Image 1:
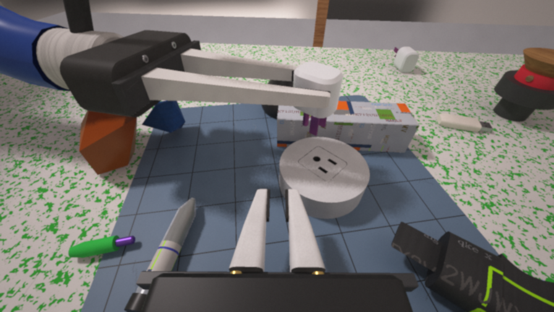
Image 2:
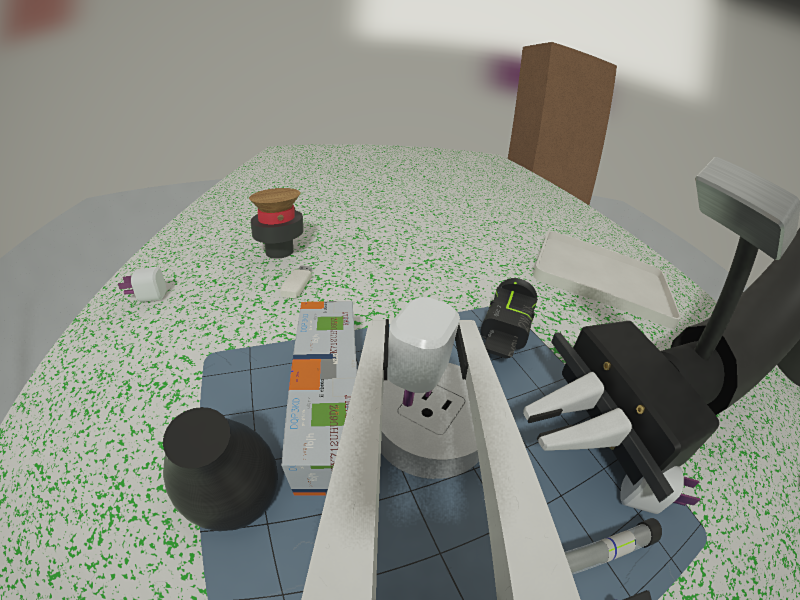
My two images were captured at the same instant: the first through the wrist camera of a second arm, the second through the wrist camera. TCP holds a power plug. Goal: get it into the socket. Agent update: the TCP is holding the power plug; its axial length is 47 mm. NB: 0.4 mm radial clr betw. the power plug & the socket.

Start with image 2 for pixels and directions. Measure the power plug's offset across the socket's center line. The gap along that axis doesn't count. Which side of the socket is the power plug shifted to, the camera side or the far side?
The camera side, 15.0 mm.
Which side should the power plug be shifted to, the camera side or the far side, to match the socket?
The far side, 15.0 mm.
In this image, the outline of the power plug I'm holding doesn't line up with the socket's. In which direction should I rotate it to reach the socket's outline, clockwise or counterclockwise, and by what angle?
Clockwise, 7°.
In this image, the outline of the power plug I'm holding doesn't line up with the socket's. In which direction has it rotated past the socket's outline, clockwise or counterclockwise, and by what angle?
Counterclockwise, 7°.
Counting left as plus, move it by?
-10.8 mm
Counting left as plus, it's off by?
10.8 mm
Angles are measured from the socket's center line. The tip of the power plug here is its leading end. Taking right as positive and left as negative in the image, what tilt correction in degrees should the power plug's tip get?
2°
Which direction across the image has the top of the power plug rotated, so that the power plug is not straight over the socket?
Right
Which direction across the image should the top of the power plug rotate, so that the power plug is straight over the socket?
Left
